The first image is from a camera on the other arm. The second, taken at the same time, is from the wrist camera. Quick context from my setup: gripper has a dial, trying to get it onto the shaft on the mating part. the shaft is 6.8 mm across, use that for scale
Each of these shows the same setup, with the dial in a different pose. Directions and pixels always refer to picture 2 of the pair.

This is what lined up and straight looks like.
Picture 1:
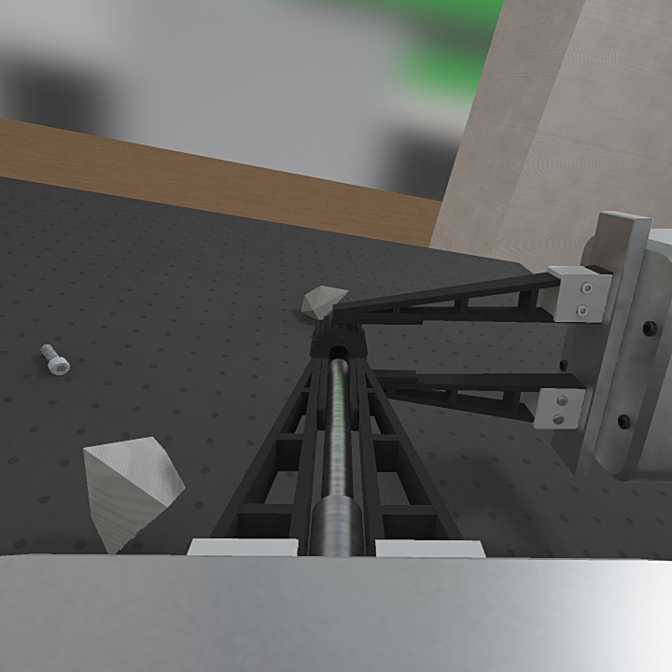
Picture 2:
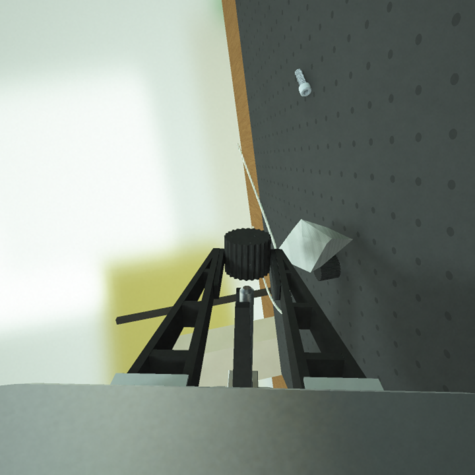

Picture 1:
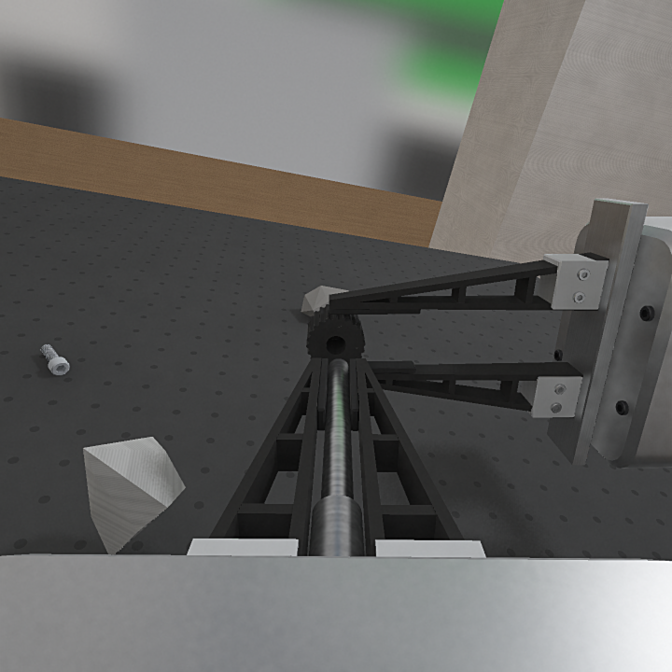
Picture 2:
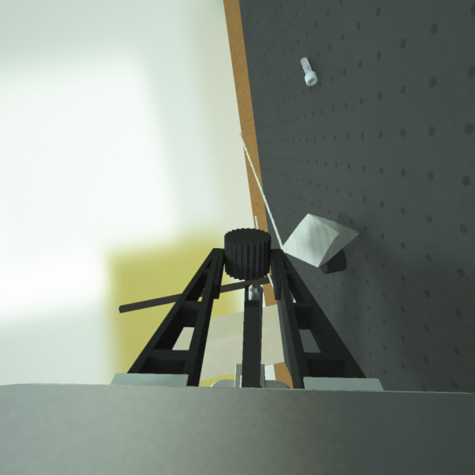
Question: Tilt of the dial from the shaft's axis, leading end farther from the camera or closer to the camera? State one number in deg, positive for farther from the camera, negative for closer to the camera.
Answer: -2

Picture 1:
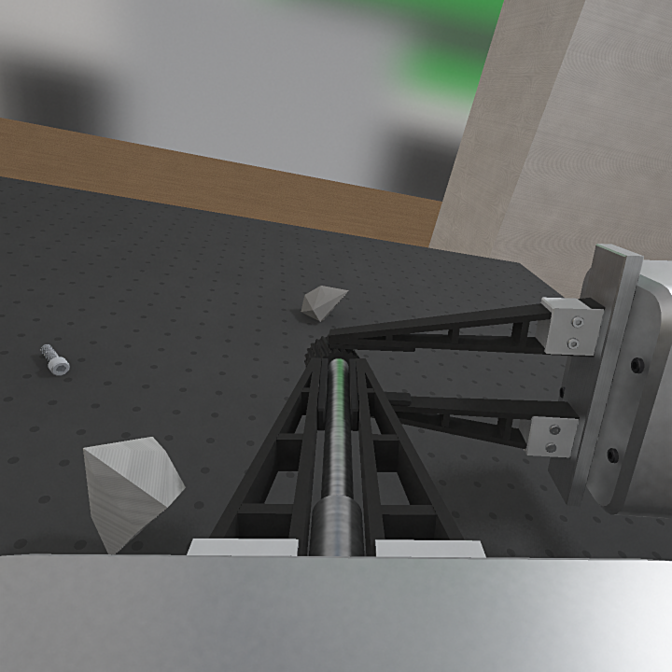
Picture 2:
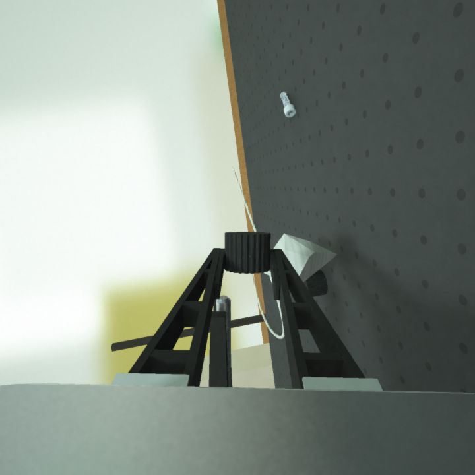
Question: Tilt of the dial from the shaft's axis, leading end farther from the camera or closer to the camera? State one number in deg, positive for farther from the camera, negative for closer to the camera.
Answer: -13
